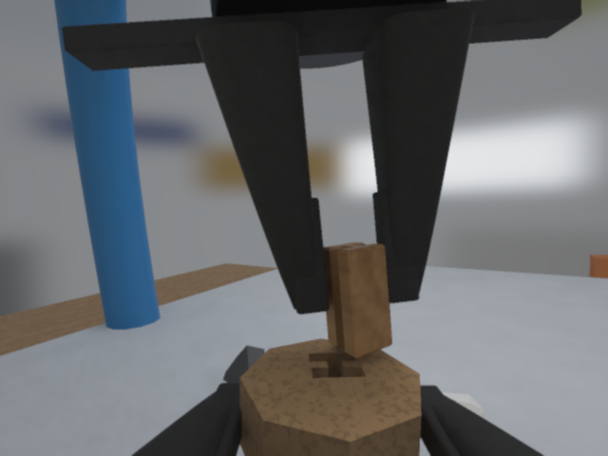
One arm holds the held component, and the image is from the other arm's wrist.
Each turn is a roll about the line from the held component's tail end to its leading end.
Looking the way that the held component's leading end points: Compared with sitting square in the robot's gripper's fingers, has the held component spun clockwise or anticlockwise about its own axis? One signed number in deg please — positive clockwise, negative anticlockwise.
-25

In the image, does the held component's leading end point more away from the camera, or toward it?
away

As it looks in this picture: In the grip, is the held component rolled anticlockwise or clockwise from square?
anticlockwise

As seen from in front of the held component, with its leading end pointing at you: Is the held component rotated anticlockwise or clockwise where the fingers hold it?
clockwise

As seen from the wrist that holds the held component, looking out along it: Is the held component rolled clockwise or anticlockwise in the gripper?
anticlockwise
